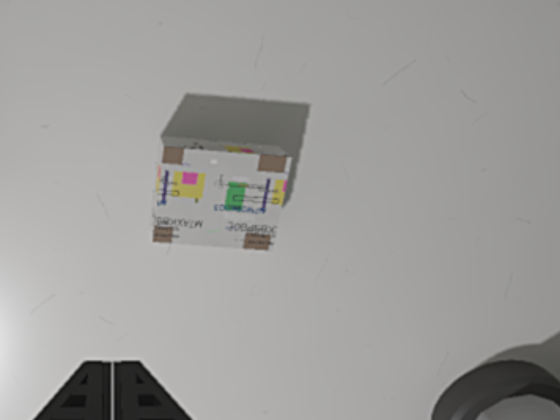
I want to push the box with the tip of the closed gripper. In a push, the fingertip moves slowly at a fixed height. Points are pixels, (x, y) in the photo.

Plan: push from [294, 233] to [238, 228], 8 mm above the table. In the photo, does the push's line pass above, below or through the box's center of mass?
Below it

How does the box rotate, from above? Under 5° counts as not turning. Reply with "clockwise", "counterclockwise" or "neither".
clockwise
